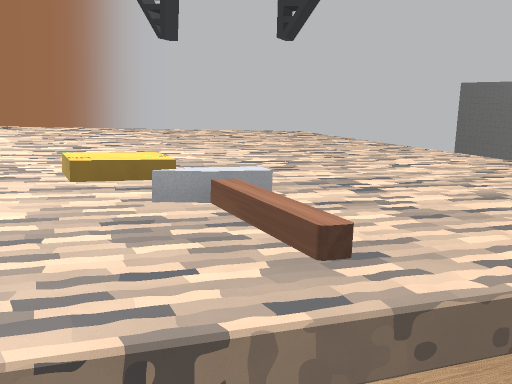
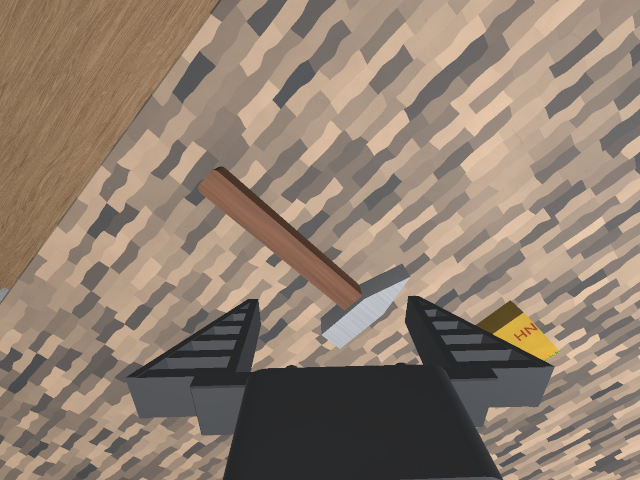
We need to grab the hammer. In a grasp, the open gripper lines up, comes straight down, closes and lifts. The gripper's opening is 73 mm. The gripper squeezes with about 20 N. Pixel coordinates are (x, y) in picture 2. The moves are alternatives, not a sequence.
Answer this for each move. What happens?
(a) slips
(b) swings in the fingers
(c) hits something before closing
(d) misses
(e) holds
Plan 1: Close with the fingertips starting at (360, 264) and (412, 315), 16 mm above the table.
e
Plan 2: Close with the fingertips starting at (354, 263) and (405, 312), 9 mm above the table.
e
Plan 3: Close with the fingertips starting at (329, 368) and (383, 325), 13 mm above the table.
d
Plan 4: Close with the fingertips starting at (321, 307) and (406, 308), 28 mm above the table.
d
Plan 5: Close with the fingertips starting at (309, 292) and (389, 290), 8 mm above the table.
c
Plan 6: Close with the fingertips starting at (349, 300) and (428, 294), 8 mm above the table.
c
